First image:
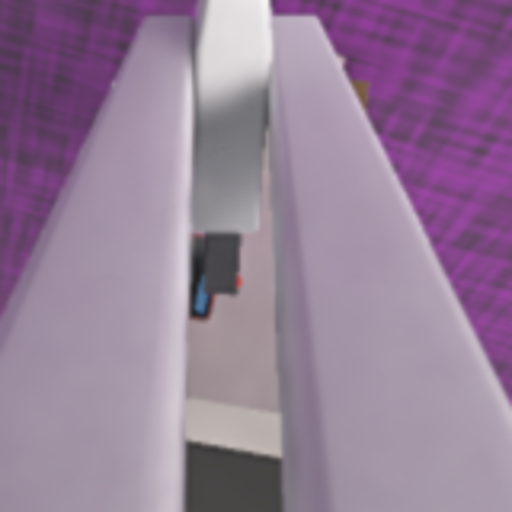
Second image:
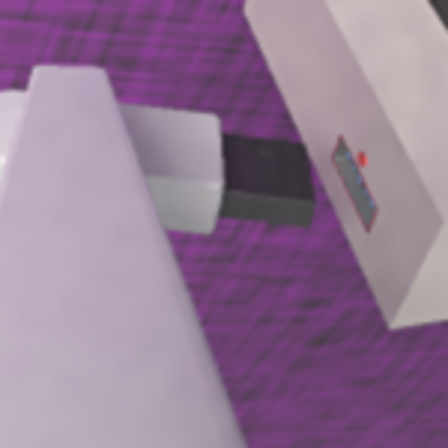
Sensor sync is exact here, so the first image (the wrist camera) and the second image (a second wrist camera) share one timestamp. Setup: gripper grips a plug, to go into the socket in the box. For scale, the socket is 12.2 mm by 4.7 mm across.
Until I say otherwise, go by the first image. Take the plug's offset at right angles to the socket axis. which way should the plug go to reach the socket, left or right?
left

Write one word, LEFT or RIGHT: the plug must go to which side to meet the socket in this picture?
LEFT

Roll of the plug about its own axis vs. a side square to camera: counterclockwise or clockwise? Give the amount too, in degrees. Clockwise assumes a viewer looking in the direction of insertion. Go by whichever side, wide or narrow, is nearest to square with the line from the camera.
counterclockwise, 2 degrees

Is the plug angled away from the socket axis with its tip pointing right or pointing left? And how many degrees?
left, 6 degrees

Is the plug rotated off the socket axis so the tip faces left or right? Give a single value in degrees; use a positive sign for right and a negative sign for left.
-6

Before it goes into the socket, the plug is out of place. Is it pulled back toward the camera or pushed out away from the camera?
Pulled back

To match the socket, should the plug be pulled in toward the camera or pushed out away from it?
Pushed out

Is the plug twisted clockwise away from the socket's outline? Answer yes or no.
No

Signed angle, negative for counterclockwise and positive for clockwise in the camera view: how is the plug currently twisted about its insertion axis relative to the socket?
-11°

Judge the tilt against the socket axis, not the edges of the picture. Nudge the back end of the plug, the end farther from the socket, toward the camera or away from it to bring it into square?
Toward the camera

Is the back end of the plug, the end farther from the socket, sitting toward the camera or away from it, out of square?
Away from it
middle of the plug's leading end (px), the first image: (220, 262)
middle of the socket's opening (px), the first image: (199, 276)
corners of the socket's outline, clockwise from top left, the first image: (192, 236), (224, 240), (207, 319), (173, 313)
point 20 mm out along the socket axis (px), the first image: (191, 199)
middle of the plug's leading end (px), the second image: (307, 184)
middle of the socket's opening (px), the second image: (354, 182)
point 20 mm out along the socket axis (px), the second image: (212, 202)
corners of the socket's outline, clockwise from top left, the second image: (341, 136), (376, 209), (367, 230), (333, 158)
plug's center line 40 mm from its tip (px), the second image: (2, 147)
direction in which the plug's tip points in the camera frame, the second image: [0.99, 0.12, -0.02]
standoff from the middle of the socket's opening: 8.2 mm
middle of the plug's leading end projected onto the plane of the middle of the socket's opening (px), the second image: (366, 176)
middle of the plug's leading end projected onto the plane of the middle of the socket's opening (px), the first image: (222, 292)
